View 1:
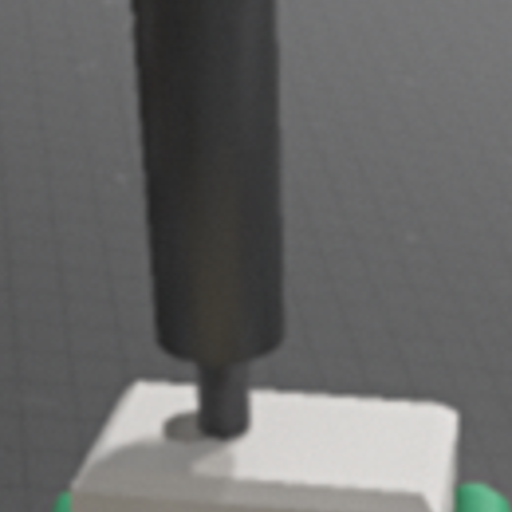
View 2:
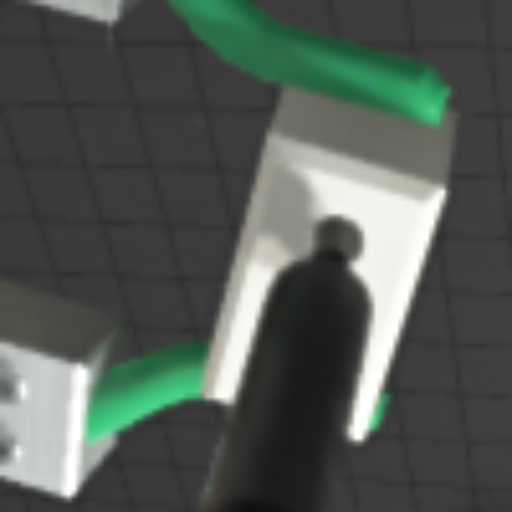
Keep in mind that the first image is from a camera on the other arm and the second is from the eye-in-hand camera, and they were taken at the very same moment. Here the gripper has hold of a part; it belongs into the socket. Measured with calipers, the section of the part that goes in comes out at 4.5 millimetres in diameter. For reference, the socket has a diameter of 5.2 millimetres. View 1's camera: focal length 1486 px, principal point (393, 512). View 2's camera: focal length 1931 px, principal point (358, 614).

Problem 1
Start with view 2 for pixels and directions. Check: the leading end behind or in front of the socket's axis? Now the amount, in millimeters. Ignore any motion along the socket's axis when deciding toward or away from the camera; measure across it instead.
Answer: behind, 3 mm
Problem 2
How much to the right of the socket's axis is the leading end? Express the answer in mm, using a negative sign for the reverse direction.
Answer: 0
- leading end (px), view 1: (224, 427)
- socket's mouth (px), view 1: (190, 426)
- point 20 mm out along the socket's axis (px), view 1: (176, 197)
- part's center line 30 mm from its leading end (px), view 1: (207, 65)
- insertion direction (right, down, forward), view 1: [-0.02, 0.84, 0.54]
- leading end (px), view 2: (329, 268)
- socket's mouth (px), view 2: (337, 240)
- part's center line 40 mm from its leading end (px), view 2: (272, 493)
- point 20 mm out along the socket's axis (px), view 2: (312, 341)
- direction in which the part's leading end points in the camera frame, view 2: [0.10, -0.59, 0.80]
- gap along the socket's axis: 0 mm
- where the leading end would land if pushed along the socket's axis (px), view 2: (329, 267)
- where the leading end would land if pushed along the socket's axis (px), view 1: (225, 428)
